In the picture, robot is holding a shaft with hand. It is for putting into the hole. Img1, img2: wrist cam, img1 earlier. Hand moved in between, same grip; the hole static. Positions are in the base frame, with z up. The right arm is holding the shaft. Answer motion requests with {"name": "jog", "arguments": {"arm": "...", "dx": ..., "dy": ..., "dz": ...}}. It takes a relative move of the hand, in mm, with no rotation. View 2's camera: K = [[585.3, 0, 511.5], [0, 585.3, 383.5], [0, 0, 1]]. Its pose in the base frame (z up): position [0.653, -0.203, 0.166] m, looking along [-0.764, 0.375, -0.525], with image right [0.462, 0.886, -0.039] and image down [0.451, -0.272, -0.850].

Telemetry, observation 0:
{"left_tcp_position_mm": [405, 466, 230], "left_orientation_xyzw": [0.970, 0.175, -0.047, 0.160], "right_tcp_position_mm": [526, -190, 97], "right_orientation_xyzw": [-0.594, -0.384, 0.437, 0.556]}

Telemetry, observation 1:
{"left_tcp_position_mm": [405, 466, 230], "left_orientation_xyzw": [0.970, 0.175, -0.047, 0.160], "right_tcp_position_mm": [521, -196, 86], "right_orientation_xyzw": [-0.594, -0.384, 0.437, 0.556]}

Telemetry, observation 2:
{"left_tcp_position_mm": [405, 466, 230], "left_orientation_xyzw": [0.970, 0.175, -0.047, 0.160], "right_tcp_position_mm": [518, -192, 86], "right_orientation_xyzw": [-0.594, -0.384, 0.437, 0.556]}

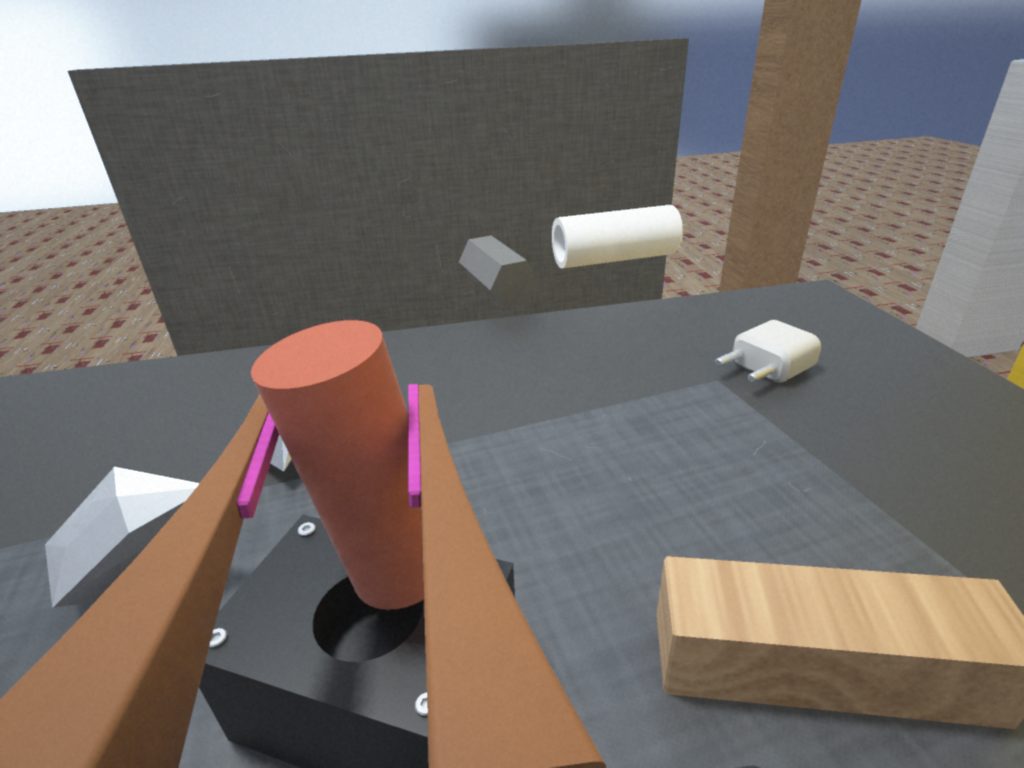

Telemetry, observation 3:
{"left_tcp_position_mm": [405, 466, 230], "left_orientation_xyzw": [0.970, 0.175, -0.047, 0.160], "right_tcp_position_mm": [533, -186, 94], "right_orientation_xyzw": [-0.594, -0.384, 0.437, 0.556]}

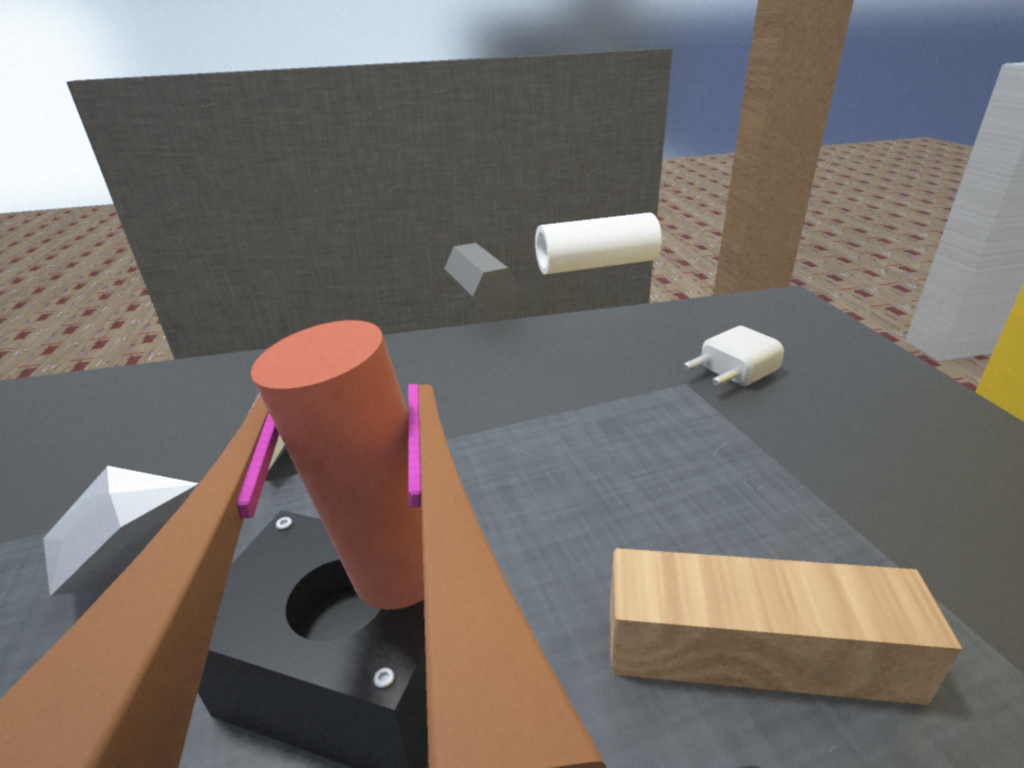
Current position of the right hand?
[533, -186, 94]
